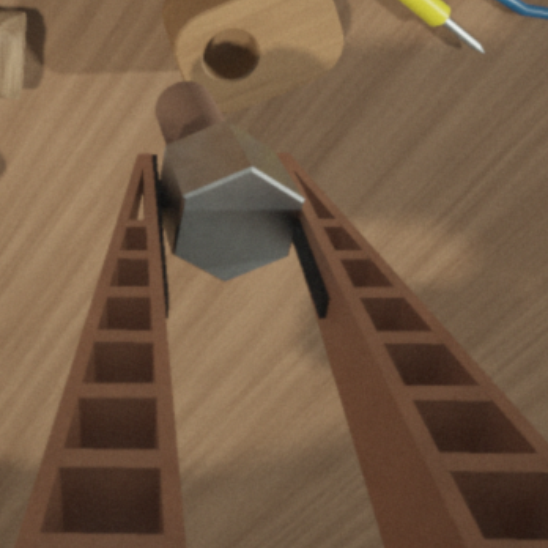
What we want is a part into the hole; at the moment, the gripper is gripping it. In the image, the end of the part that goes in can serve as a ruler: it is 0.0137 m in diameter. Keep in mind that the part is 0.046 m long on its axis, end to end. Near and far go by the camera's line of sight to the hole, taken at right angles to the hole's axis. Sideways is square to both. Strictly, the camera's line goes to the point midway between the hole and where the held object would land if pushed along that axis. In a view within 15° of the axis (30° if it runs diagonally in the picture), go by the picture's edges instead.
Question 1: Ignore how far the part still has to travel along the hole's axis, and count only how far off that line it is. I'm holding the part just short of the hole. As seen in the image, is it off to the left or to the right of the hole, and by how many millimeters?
To the left, 15 mm
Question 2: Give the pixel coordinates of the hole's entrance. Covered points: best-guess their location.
[230, 56]
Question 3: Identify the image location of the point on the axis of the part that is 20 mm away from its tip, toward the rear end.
[202, 148]
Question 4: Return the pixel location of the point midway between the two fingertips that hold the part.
[212, 162]
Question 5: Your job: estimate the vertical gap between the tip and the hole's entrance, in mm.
25
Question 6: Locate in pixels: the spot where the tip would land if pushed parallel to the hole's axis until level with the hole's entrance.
[169, 60]
